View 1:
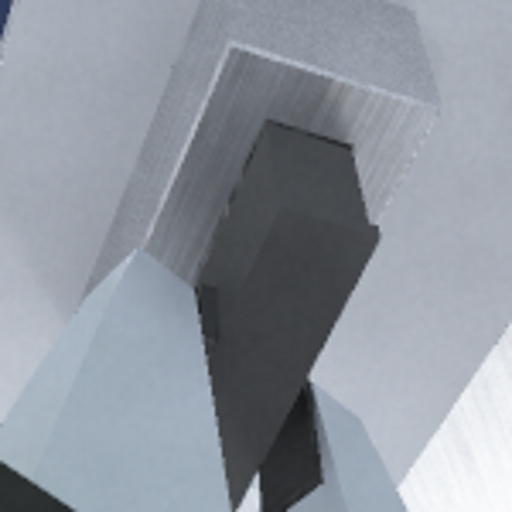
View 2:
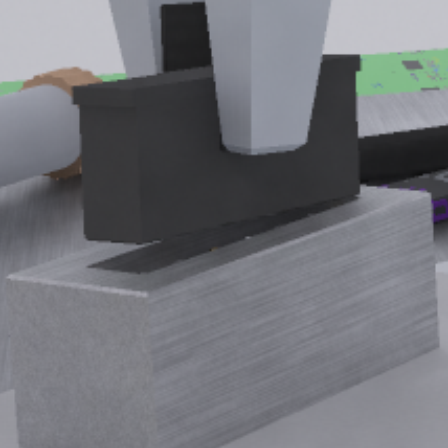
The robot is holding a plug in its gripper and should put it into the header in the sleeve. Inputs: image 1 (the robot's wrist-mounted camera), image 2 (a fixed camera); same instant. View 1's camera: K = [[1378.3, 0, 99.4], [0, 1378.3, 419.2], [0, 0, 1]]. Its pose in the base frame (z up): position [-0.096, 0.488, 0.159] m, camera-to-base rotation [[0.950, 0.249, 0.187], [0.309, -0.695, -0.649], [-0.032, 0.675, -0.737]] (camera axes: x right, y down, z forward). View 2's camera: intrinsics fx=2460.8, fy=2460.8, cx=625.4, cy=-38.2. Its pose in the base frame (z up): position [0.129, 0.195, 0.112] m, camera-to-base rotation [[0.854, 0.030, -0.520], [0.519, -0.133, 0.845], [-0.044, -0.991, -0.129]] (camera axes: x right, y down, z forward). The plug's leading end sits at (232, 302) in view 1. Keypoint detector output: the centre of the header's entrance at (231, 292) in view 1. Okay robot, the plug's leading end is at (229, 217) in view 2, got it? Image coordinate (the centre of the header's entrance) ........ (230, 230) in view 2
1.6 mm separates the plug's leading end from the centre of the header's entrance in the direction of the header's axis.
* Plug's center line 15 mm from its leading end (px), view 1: (238, 391)
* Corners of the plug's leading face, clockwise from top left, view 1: (267, 121), (352, 149), (202, 453), (129, 433)
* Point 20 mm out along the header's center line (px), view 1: (240, 425)
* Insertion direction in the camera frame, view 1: [0.03, -0.67, 0.74]
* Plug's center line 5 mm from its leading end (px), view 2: (227, 174)
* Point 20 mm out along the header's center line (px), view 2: (219, 62)
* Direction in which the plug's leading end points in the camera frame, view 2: [0.03, 1.00, 0.05]
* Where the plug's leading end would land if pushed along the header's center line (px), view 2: (230, 230)
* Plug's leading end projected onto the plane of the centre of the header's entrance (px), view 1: (231, 292)
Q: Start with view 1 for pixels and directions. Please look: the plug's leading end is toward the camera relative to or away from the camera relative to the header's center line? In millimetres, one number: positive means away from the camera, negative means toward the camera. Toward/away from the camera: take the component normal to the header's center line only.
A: 0.0
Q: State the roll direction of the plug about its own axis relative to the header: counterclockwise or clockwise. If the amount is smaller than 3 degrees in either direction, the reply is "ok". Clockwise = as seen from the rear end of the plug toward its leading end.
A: ok
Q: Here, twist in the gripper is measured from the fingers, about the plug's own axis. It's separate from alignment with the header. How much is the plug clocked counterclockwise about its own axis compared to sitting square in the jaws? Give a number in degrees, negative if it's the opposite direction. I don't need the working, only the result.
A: 23
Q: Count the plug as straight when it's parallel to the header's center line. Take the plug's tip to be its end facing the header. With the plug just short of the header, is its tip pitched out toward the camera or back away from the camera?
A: Back away from the camera
